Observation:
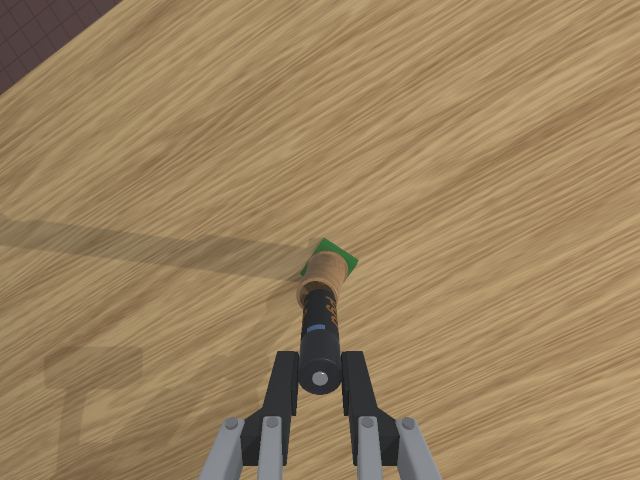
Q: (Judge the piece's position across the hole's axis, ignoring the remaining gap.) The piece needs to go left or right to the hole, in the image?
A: Left

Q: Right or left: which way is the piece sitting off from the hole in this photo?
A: right

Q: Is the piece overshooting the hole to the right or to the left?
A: right

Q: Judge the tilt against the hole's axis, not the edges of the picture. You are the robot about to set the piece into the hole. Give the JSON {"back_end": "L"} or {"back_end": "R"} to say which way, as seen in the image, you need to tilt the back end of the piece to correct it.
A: {"back_end": "L"}

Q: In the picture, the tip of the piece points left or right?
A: left

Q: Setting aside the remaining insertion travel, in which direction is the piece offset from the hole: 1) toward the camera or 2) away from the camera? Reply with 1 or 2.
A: 2

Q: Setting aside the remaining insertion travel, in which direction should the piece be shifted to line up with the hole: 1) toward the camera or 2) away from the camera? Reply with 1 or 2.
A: 1

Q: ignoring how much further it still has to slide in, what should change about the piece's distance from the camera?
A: make it closer
